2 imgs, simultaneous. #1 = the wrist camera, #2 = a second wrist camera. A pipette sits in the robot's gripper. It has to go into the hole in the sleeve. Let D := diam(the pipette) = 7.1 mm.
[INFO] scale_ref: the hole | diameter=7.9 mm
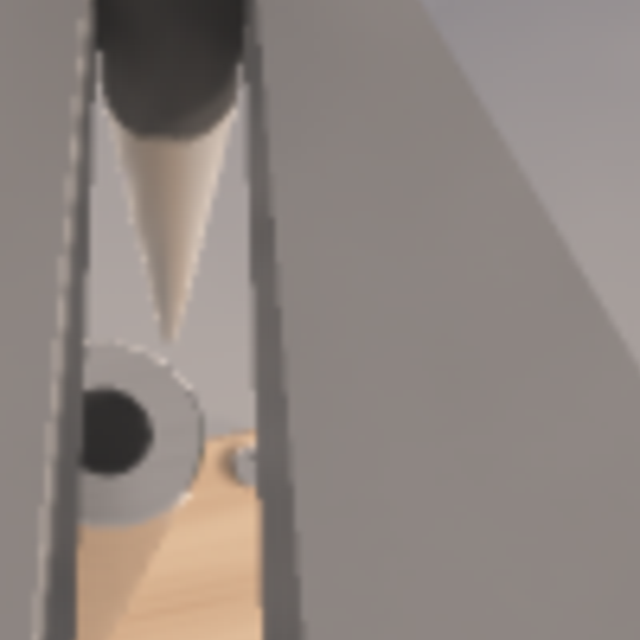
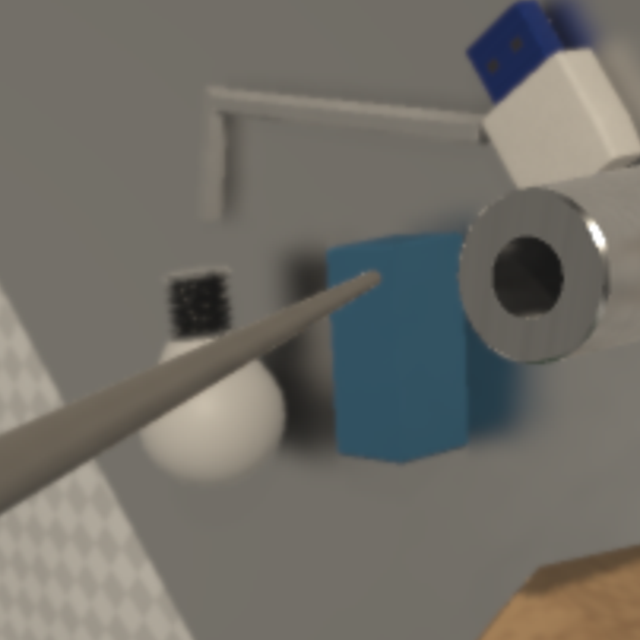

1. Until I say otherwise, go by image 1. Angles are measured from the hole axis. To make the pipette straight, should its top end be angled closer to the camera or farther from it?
It should be angled farther from the camera.
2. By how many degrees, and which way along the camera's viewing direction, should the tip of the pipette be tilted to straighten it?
11.3° toward the camera
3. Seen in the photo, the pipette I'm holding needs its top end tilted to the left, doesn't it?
No
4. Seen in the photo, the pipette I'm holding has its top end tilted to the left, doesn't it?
Yes
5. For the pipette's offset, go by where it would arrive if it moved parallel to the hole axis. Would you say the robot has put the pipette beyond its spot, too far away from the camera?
Yes
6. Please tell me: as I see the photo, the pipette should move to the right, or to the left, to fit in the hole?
To the left
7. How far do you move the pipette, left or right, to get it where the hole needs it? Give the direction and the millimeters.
2 mm left
